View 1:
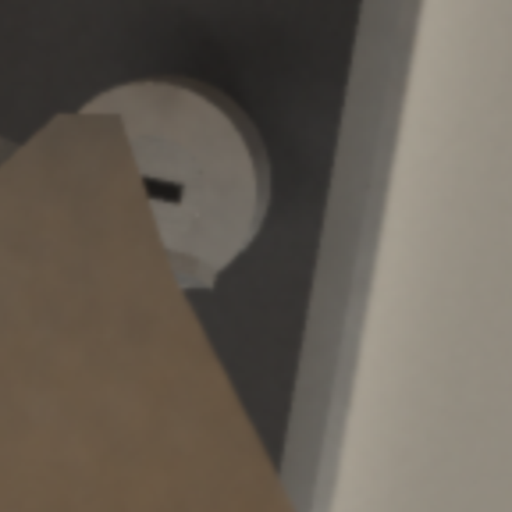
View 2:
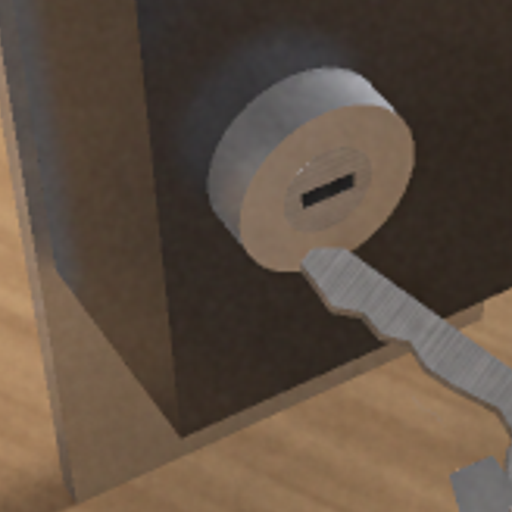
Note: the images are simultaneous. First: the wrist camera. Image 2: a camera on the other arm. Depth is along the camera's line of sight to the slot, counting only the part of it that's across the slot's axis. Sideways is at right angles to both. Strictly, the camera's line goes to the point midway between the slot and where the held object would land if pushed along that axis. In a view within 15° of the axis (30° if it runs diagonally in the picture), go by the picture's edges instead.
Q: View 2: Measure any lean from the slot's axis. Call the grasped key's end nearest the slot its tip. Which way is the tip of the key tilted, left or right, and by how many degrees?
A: Left, 13 degrees
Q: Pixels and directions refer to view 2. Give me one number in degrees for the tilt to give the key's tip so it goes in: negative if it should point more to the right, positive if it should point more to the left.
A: -13°
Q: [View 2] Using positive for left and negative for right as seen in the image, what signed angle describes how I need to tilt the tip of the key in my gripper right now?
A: -13°
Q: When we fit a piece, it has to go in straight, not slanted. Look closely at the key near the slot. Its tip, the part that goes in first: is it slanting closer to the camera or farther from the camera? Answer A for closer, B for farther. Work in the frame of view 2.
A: A
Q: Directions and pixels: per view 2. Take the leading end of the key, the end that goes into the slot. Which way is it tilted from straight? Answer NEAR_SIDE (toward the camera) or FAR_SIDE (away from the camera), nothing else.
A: NEAR_SIDE
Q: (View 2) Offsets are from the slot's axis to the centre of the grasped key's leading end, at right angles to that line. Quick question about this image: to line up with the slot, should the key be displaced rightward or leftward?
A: It should be displaced rightward.
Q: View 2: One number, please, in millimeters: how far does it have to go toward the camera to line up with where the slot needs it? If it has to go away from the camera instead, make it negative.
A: -10.5 mm
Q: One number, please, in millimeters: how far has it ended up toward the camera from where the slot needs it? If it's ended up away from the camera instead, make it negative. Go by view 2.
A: +10.5 mm
